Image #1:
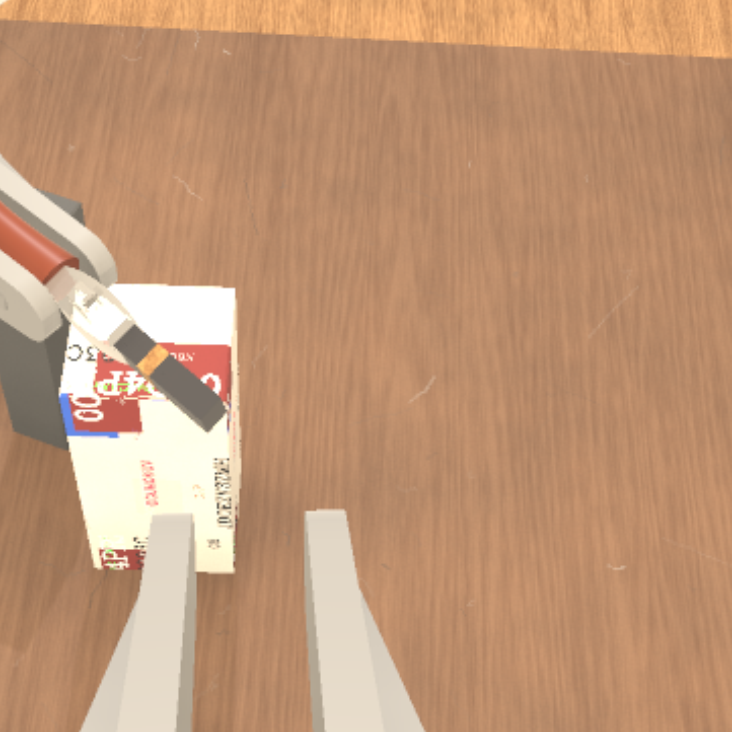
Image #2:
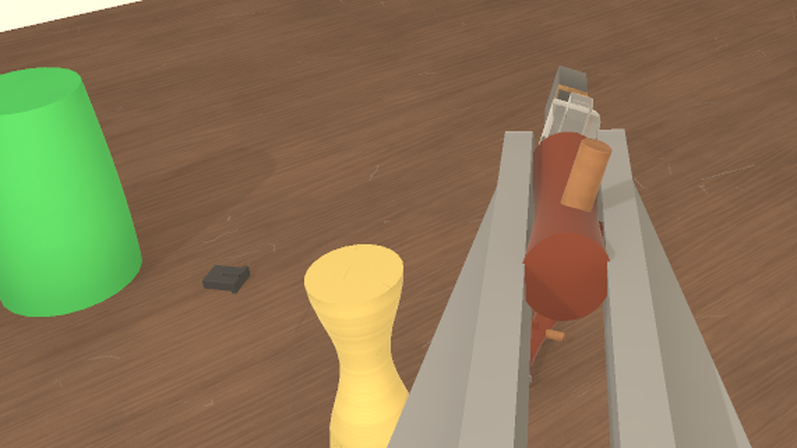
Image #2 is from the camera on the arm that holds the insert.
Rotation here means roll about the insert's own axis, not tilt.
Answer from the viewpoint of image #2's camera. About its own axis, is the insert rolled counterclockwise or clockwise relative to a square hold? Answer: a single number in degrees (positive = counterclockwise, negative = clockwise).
-19

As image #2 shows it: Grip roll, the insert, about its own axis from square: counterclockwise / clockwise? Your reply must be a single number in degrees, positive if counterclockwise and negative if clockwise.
-19
